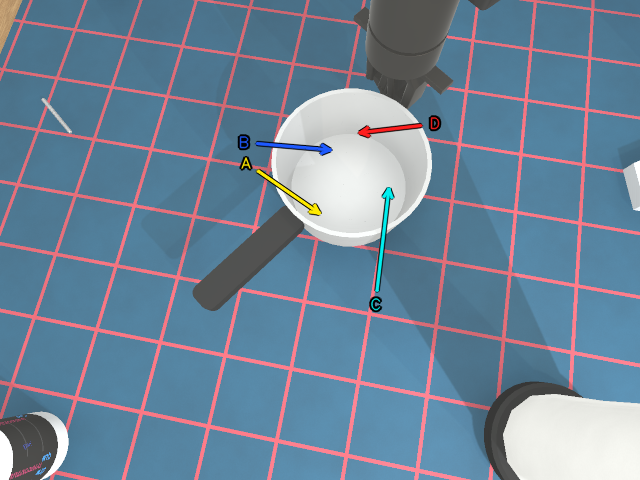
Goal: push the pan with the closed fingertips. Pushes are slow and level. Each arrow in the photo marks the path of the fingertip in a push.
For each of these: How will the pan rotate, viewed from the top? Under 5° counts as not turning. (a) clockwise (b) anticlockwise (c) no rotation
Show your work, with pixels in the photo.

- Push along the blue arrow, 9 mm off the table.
Center of mass: (344, 182)
Path: (257, 143) to (329, 149)
Looking along the push, its line passes 37 mm left of the center of mass.
Pushing on the left turns it clockwise.
Answer: a
